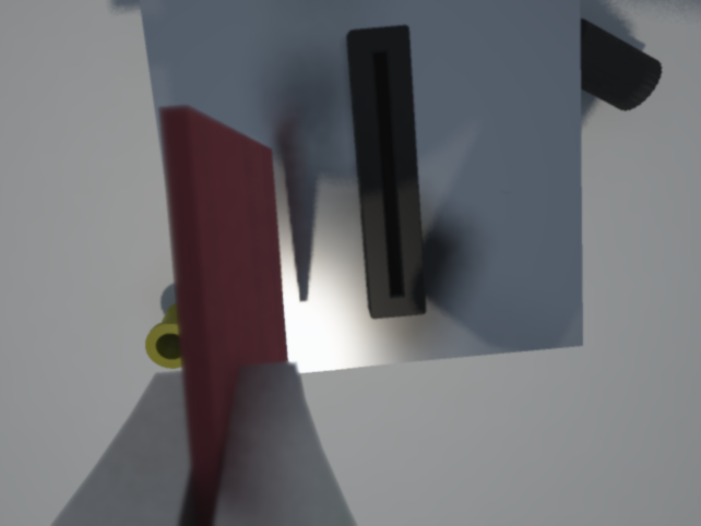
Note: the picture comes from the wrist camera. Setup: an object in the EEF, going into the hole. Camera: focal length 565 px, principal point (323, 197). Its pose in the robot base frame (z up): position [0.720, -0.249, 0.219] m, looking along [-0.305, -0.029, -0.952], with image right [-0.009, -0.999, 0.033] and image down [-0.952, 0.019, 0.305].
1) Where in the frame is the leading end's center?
(277, 290)

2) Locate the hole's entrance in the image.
(389, 178)

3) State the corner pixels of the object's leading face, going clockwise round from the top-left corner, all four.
(260, 150), (272, 149), (294, 428), (283, 428)

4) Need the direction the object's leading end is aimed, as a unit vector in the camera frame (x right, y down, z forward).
[0.01, -0.03, 1.00]

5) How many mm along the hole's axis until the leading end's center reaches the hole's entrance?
Unclear from nearly end-on: roughly 10 to 25 mm. A look from the side would help.

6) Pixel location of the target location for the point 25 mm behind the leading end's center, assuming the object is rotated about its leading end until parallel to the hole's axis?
(269, 338)

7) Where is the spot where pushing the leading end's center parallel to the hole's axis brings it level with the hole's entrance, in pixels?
(282, 261)

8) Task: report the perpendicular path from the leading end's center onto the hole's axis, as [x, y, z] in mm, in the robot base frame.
[20.8, -27.3, -2.6]

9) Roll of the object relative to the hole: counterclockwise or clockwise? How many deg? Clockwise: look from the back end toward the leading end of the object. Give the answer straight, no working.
1° clockwise

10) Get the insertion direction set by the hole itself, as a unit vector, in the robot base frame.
[-0.14, -0.01, -0.99]

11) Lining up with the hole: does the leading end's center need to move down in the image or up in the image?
up

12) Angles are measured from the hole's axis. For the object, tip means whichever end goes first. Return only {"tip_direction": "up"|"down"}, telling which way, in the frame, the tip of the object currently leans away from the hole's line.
{"tip_direction": "down"}

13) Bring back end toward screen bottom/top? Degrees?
Toward screen bottom, 8°

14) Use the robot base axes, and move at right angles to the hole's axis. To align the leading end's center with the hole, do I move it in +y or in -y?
-y
